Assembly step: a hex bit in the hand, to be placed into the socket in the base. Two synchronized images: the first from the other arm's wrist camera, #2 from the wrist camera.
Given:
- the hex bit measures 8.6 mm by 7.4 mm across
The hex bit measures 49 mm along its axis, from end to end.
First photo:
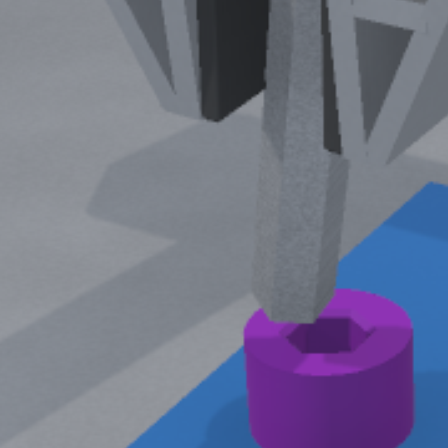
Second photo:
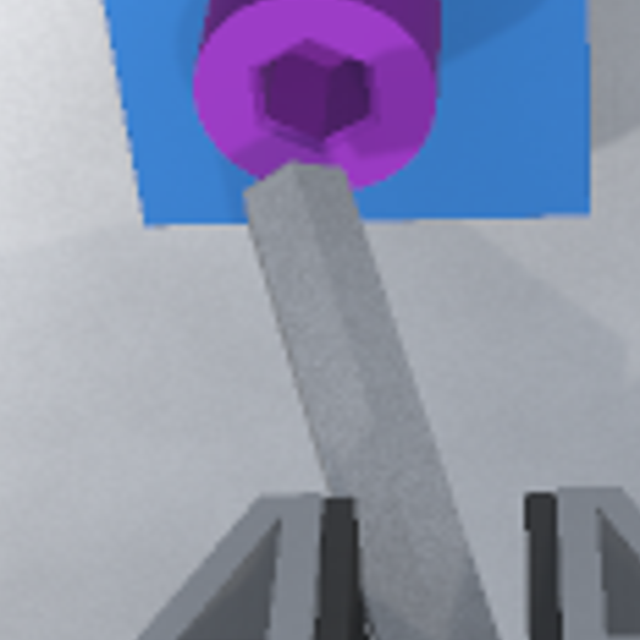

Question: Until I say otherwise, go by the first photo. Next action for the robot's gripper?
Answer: Tilt the hex bit's back end 5° left and 24° farther from the camera, pivoting on its tip. Move the hex bit 3 mm right and 3 mm farther from the camera. Then guide it straight in.
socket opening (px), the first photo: (327, 330)
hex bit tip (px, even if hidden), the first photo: (292, 296)
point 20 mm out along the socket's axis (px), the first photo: (319, 160)
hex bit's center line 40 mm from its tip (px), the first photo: (316, 29)
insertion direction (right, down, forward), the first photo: [0.05, 0.83, 0.56]
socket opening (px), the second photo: (315, 96)
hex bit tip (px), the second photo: (294, 192)
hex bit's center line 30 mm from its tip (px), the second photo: (404, 543)
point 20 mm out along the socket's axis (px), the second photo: (292, 268)
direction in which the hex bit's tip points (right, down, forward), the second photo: [-0.28, -0.83, 0.48]
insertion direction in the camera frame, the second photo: [0.03, -0.68, 0.73]
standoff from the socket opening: 6 mm
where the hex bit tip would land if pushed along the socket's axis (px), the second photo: (300, 143)
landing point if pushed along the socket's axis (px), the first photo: (295, 345)

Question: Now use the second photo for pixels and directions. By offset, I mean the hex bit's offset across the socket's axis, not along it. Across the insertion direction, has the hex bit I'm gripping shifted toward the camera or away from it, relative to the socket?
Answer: It has shifted away from the camera.
